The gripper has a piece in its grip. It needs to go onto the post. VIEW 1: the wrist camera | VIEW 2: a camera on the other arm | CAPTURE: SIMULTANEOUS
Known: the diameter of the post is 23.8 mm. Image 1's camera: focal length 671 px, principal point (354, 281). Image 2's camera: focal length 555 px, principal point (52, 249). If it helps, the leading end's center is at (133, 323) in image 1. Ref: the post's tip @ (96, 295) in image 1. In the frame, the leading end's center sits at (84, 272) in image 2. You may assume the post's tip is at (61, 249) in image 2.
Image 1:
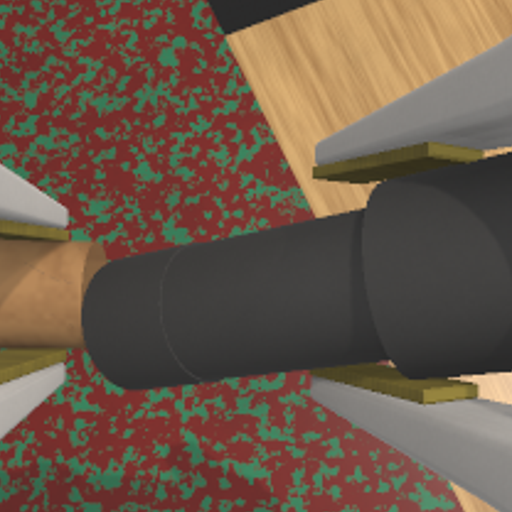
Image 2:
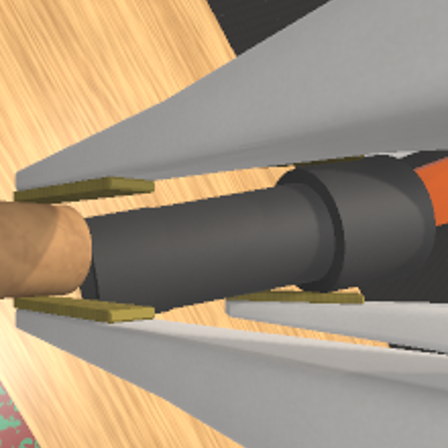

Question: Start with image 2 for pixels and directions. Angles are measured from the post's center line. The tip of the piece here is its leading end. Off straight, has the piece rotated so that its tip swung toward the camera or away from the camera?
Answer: Away from the camera
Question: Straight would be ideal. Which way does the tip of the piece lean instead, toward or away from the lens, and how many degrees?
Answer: Away from the lens, 32°
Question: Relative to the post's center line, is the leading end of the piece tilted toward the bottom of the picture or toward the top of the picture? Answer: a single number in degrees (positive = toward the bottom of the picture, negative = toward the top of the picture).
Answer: 9
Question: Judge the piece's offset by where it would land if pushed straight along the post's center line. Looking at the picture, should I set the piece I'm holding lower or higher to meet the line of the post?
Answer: higher
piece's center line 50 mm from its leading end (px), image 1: (333, 291)
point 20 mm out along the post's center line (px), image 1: (189, 296)
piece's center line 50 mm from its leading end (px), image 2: (255, 240)
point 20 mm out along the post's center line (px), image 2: (115, 249)
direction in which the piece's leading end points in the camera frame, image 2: [-0.98, 0.18, -0.12]
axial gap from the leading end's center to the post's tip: 8 mm
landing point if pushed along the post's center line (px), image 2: (62, 273)
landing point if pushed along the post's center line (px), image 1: (95, 323)
